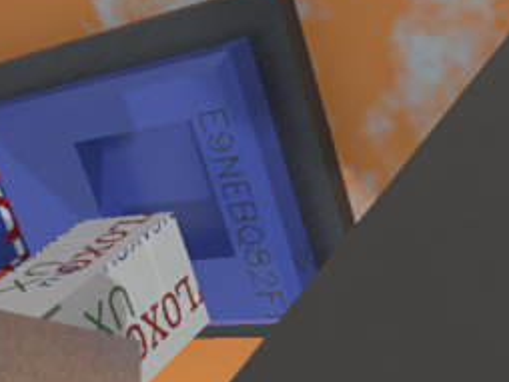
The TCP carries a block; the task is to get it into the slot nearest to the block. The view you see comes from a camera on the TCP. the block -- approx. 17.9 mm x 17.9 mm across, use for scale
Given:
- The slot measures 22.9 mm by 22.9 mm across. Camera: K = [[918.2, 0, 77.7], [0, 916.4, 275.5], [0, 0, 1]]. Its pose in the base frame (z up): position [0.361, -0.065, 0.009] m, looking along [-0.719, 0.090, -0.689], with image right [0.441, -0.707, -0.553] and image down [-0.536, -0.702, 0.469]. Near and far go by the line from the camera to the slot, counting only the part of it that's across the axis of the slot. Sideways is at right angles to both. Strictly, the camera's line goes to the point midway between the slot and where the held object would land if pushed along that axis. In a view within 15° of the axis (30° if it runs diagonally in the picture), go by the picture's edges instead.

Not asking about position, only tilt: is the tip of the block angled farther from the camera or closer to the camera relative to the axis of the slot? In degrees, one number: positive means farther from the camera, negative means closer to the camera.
-3
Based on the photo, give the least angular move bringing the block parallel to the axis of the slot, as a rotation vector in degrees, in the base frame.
[2, 3, 0]
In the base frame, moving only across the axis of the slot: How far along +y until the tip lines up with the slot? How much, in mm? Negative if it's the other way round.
7.3
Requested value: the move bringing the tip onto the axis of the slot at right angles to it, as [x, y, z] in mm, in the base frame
[1.9, 7.3, 0.0]
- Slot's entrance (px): (152, 198)
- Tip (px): (144, 269)
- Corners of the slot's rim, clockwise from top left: (73, 142), (191, 119), (236, 257), (120, 266)
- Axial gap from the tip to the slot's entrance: 11.3 mm
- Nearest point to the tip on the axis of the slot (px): (115, 229)
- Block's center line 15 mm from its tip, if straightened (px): (90, 319)
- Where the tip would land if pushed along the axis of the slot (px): (179, 237)
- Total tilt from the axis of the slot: 3°
